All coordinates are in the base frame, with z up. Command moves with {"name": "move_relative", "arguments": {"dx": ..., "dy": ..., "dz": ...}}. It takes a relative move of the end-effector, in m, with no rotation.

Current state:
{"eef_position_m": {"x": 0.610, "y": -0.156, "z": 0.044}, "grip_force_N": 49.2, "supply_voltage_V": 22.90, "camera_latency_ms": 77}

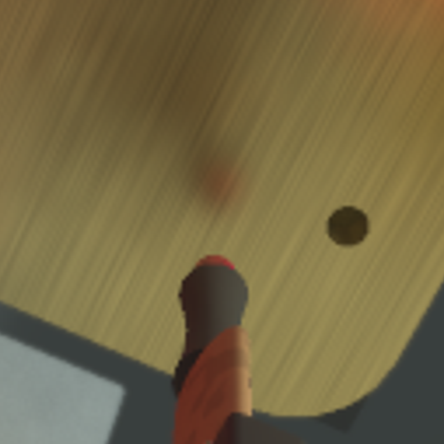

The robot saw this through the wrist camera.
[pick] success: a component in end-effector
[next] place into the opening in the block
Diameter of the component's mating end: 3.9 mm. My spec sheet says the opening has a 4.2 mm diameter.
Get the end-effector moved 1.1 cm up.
{"name": "move_relative", "arguments": {"dx": 0.000, "dy": 0.000, "dz": 0.011}}
